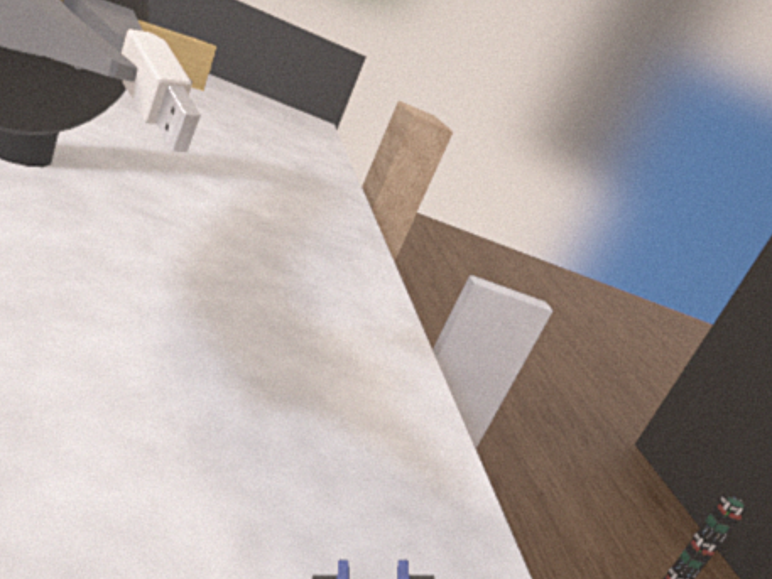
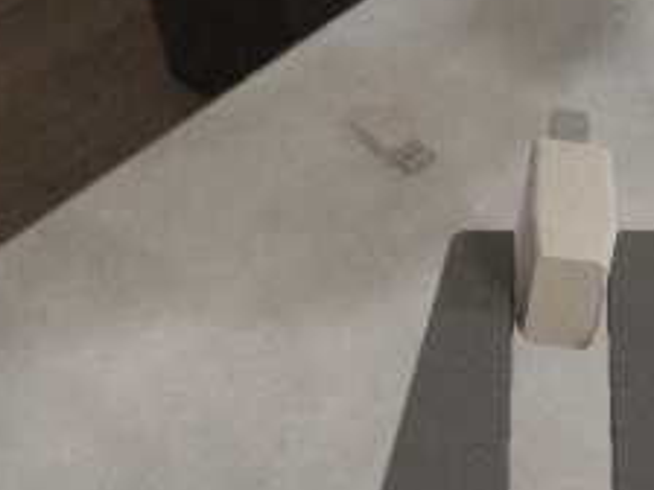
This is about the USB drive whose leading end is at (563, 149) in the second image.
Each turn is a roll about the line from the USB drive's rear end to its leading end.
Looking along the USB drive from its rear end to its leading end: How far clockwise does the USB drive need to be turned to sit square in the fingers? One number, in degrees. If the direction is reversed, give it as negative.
-9.3
